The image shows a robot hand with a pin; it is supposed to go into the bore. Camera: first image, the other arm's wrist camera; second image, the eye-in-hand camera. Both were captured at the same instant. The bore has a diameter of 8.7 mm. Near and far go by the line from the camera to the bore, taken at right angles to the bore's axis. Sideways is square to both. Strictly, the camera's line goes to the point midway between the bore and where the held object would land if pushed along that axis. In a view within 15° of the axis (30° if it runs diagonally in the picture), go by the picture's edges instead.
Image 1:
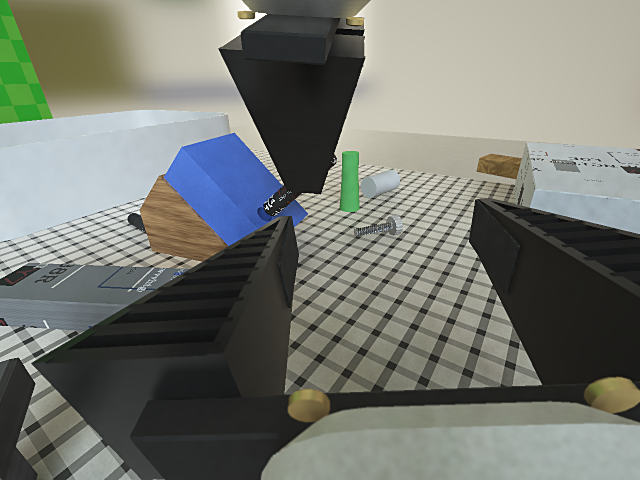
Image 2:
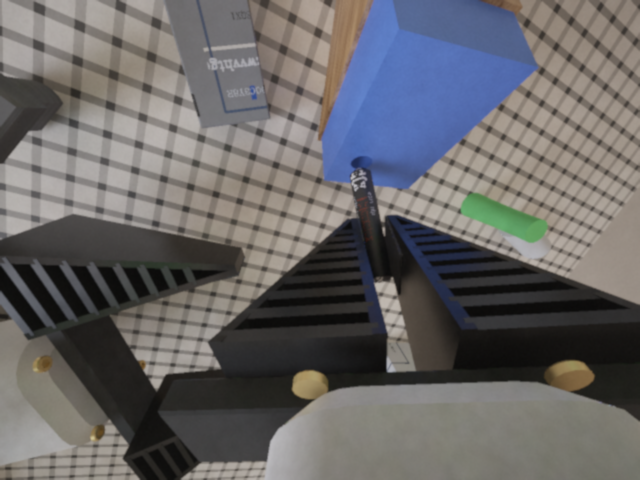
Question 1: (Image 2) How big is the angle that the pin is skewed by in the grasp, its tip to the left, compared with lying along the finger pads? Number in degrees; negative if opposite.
4
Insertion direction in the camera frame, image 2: [-0.05, -0.94, 0.34]
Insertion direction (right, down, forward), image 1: [-0.64, 0.52, 0.56]
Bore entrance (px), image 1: (264, 214)
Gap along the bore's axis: 4.2 mm
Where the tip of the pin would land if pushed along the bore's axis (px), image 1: (263, 215)
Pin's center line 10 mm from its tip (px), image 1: (281, 198)
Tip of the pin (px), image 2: (359, 171)
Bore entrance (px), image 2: (361, 162)
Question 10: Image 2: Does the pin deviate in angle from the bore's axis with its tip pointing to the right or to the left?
Left
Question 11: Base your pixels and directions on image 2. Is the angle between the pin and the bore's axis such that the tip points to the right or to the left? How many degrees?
4° left
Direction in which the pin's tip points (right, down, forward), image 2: [-0.13, -0.95, 0.27]
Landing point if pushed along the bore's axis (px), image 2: (358, 162)
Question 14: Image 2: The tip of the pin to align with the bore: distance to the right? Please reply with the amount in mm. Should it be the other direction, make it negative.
1.1
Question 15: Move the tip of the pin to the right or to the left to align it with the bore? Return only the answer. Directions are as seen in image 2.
Right
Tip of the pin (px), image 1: (268, 210)
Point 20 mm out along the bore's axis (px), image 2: (366, 208)
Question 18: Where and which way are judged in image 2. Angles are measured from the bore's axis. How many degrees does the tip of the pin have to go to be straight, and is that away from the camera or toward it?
5°, away from the camera
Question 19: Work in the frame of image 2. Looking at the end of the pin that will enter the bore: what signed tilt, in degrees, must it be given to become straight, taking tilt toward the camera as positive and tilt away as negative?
-5°
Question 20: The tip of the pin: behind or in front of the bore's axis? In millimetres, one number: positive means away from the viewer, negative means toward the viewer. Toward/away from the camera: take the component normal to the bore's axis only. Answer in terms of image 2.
-0.3
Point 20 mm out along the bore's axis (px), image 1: (288, 190)
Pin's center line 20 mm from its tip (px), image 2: (368, 219)
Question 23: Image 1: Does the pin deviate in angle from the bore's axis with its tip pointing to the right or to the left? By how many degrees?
3° left
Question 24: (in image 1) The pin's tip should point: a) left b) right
b
